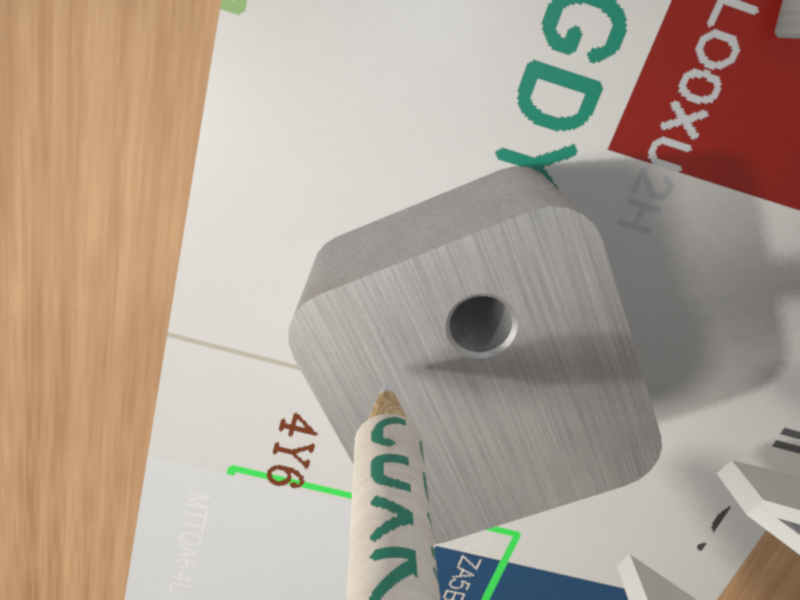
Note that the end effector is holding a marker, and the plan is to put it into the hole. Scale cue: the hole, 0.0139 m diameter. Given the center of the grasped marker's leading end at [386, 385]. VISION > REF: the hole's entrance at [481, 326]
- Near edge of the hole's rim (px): [479, 297]
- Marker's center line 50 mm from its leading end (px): [392, 574]
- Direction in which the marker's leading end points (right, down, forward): [-0.04, -0.40, 0.92]
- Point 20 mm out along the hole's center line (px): [494, 373]
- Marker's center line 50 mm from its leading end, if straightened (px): [379, 575]
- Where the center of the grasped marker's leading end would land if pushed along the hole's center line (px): [387, 368]
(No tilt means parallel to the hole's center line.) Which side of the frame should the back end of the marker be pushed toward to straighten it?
Left
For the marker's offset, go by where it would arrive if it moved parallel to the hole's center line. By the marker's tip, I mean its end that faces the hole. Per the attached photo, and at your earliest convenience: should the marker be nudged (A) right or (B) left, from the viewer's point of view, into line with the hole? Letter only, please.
A
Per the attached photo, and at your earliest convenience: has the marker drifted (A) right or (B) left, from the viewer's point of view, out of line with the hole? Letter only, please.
B
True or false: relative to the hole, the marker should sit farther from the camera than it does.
False
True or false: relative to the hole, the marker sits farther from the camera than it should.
True
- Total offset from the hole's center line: 23.3 mm
